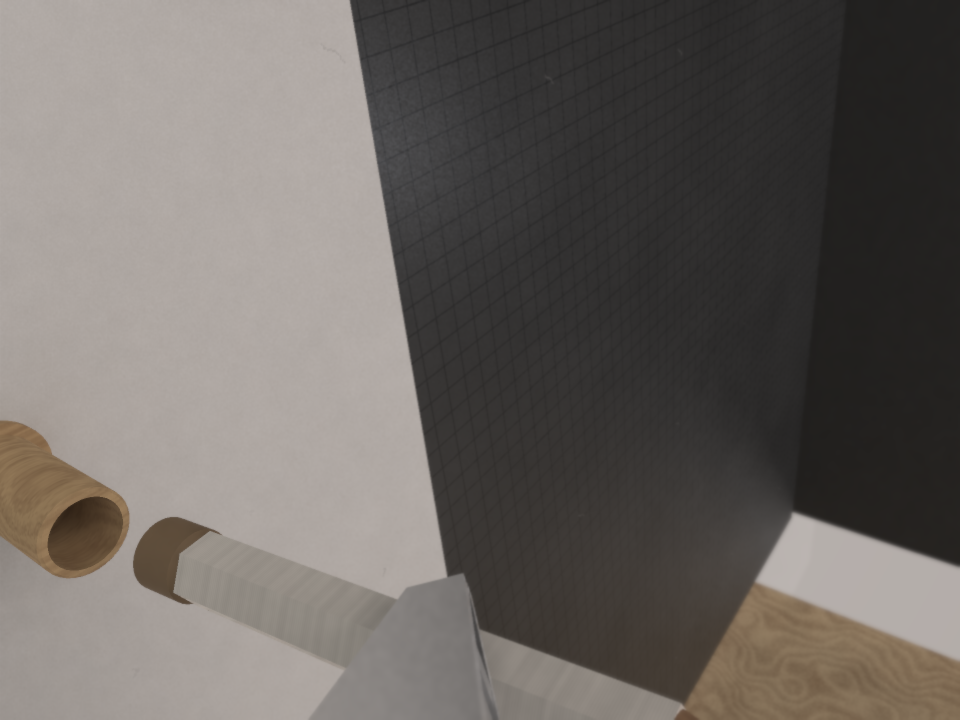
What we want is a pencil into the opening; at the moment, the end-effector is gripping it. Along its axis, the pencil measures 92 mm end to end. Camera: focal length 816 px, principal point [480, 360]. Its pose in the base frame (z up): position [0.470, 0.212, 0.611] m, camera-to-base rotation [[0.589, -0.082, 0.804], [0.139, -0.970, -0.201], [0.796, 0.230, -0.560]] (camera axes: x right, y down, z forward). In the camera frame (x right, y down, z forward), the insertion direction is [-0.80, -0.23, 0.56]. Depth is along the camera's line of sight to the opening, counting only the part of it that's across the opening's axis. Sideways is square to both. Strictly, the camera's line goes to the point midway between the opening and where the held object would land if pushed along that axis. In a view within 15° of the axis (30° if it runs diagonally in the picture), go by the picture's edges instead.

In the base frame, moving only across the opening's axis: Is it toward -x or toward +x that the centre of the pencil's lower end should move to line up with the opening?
-x

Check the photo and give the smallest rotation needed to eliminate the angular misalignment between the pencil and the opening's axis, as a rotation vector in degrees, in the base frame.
[5, -4, 0]

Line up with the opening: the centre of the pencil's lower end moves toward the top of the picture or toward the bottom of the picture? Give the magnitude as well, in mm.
3 mm down

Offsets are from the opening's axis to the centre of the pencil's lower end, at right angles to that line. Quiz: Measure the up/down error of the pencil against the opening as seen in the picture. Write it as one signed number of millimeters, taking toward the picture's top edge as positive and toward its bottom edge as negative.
+3 mm

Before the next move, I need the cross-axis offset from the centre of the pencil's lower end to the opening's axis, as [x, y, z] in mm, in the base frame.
[-3.3, -1.7, 0.0]

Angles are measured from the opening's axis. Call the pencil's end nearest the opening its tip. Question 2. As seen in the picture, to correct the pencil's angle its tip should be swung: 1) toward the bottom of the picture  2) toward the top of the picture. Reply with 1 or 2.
2

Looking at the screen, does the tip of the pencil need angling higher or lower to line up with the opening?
Higher

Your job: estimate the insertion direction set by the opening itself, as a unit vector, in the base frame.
[0.00, 0.00, -1.00]

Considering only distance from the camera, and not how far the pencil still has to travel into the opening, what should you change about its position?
Move it closer to the camera

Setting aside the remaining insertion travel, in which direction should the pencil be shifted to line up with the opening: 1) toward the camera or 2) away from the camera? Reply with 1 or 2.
1

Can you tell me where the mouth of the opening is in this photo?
[86, 533]

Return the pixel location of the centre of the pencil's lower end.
[160, 551]

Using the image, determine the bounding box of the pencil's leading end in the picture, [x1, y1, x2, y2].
[134, 522, 185, 580]

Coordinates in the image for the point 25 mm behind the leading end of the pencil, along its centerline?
[286, 601]

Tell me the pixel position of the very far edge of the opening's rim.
[112, 549]

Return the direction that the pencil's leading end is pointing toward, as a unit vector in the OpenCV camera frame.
[-0.85, -0.14, 0.51]

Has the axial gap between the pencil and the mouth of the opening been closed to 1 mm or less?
No

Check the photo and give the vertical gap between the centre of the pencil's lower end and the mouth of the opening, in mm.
14

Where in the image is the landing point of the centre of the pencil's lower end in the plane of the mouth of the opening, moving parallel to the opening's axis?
[108, 518]

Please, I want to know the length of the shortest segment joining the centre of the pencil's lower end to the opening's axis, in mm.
4
